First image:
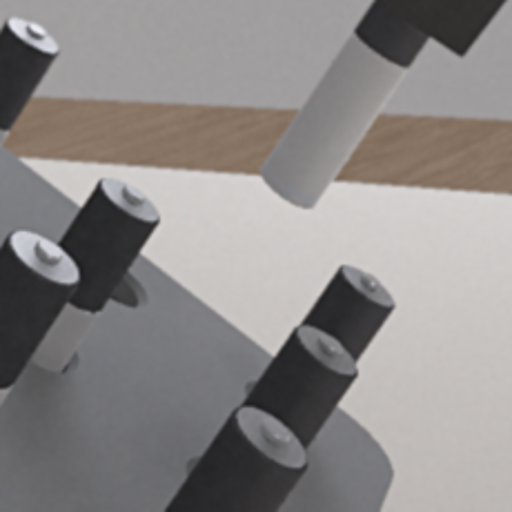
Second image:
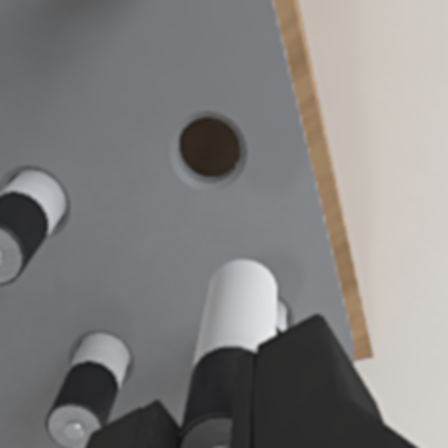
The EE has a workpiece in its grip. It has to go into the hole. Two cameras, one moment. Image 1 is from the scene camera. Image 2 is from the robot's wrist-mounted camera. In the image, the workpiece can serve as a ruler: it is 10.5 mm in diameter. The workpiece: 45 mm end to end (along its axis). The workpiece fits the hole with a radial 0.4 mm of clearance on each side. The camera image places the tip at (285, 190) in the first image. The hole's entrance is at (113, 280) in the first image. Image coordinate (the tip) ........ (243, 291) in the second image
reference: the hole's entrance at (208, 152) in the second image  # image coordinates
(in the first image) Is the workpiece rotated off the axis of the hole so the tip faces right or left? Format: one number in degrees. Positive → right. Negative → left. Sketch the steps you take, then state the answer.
Tip at (285, 190)
30 mm back along its center line: (388, 38)
If it were straight, that would be at (388, 38)
The difference has a component of 0.0 px right
At about 6.47 px/mm, that's 0.0 / 6.47 = 0.0 mm
Its back end leans asin(0.0 / 30) = 0° that way
Answer: 0
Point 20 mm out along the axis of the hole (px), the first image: (177, 183)
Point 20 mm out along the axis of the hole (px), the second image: (197, 187)
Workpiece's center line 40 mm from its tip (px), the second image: (226, 435)
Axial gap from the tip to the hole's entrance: 28.9 mm
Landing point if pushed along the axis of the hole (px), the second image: (250, 227)
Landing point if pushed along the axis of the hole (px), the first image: (191, 330)
